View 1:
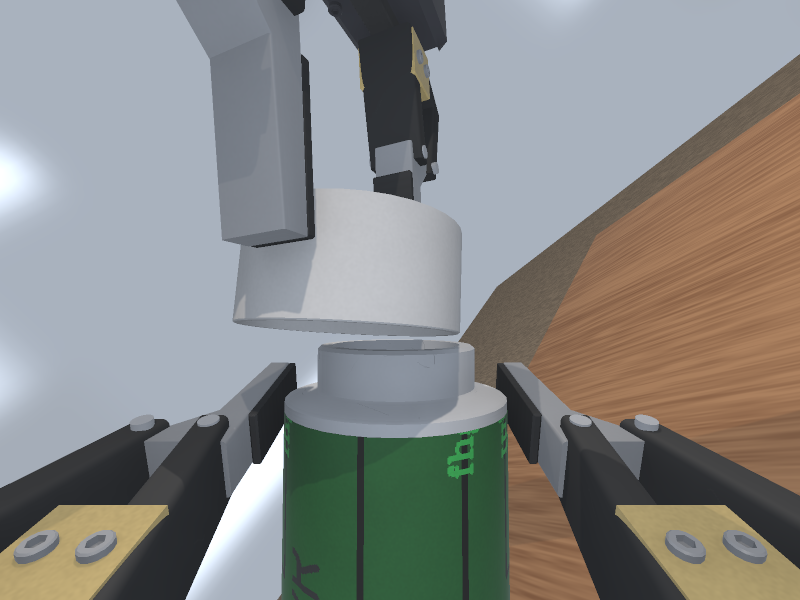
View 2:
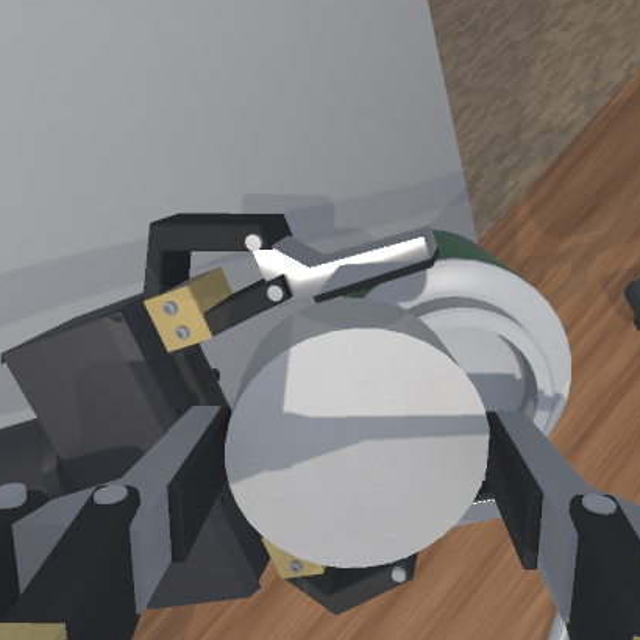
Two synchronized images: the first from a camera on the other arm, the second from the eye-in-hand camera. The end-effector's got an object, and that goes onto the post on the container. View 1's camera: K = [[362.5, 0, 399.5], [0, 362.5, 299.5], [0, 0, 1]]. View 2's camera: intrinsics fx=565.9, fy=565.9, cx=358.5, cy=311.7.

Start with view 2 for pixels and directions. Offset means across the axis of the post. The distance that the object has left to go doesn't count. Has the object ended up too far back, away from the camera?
No

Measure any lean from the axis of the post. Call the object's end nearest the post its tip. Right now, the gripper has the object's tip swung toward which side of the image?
Left

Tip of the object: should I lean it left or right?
Right.

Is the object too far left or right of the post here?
left

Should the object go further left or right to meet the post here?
right
